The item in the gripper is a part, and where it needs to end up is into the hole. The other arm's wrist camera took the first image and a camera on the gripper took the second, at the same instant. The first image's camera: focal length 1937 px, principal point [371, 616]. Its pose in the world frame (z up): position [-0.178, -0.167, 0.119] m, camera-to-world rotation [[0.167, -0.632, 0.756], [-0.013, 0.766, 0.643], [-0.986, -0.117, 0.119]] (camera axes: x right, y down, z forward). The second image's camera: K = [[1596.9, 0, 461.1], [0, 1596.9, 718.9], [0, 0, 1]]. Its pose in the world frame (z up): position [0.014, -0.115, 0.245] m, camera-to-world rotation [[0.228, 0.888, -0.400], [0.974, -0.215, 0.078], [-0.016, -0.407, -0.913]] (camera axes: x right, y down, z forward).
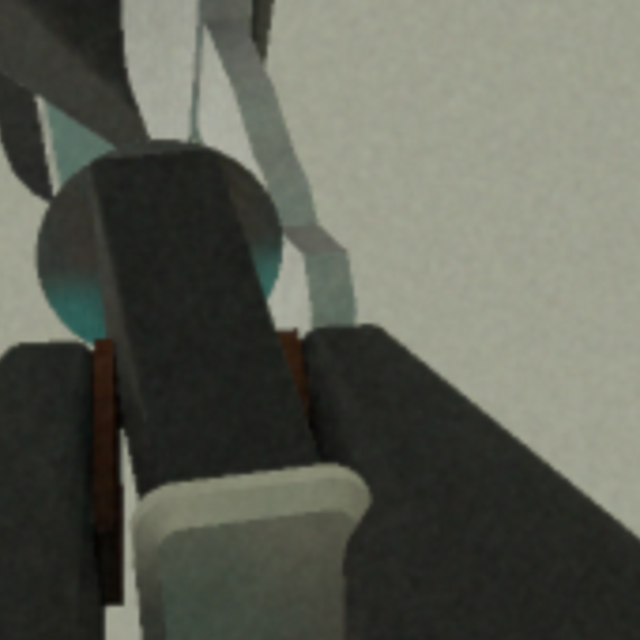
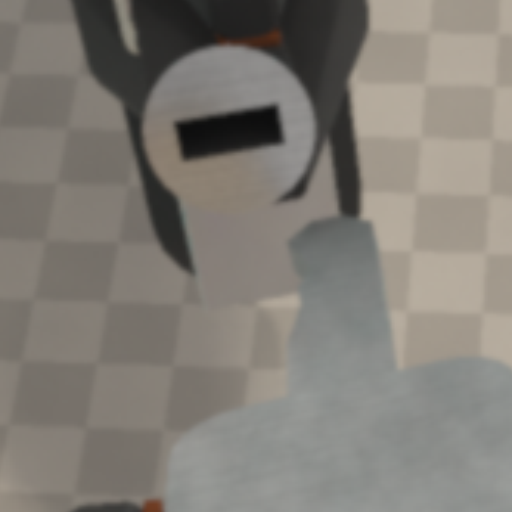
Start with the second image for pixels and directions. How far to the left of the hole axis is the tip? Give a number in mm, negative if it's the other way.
-5.7

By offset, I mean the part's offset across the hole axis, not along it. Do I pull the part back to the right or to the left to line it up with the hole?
left

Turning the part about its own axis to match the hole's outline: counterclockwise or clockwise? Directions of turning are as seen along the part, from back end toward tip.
clockwise

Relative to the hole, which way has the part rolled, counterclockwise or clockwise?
counterclockwise

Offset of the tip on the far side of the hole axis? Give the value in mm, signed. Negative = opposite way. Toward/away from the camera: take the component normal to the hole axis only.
+10.5

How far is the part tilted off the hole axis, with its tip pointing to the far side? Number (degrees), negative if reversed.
+4

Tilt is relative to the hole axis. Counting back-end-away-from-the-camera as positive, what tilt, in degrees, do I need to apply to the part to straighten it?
4 degrees

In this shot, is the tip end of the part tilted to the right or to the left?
It's tilted to the right.

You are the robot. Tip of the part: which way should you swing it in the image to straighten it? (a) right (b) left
b
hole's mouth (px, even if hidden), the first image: [161, 254]
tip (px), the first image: [332, 330]
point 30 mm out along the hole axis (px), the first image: [104, 37]
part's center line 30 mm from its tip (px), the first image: [220, 75]
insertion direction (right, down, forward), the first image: [0.21, 0.63, -0.75]
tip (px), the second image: [328, 233]
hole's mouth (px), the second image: [229, 132]
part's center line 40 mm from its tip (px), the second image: [352, 478]
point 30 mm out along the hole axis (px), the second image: [275, 313]
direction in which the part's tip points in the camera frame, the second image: [-0.10, -0.64, 0.76]
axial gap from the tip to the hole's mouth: 0.7 mm
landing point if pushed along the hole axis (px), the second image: [327, 229]
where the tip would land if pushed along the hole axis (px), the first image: [334, 336]
